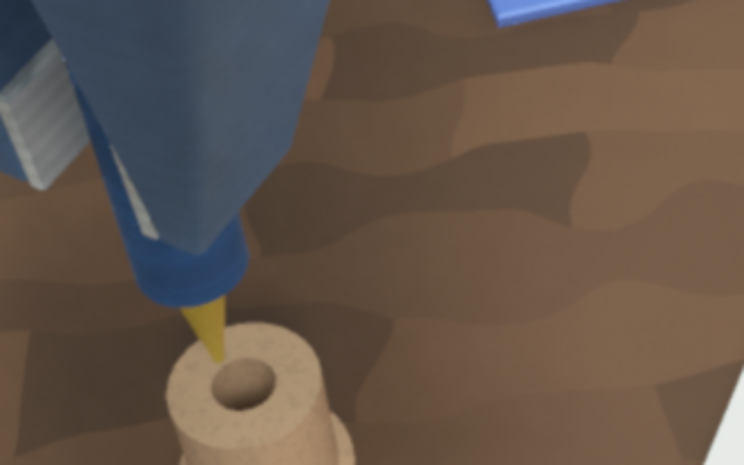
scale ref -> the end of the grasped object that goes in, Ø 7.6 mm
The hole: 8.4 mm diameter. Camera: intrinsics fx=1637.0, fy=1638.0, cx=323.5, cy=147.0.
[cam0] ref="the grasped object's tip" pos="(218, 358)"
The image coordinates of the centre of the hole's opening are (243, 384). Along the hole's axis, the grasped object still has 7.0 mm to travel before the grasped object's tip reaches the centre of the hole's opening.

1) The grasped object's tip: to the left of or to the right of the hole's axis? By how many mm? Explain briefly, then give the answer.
Leading end at (218, 358), hole at (243, 384)
Gap along the axis ≈ 7.0 mm
Pushed straight in, it lands at (228, 393)
Its miss has a component of 17.0 px left
Scale that way ≈ 7.91 px/mm
Offset = 17.0 / 7.91 = 2.1 mm
So: left, 2.1 mm

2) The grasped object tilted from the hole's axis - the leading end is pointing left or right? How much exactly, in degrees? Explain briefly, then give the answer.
Leading end at (218, 358)
10 mm back along its center line: (204, 306)
If it were straight, that would be at (204, 306)
The difference has a component of 0.0 px right
At about 8.4 px/mm, that's 0.0 / 8.4 = 0.0 mm
Its back end leans asin(0.0 / 10) = 0° that way
So: 0°

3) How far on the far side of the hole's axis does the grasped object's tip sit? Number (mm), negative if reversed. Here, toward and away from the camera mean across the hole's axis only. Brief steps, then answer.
Leading end at (218, 358), hole at (243, 384)
Gap along the axis ≈ 7.0 mm
Pushed straight in, it lands at (228, 393)
Its miss has a component of 4.4 px to the near side
Scale that way ≈ 6.2 px/mm
Offset = 4.4 / 6.2 = 0.7 mm
So: -0.7
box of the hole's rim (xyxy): [211, 357, 276, 410]
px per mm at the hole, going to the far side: 6.2
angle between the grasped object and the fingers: 3°
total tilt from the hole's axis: 0°
